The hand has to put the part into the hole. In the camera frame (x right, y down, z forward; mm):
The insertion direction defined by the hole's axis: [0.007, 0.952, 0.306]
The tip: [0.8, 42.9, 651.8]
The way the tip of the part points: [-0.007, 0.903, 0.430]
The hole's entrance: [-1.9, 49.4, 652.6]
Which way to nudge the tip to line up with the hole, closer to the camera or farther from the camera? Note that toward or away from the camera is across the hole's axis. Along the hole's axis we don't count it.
Closer
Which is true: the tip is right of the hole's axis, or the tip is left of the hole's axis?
Right
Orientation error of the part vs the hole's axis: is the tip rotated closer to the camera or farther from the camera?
Farther
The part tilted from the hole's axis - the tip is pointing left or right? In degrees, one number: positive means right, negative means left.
-1
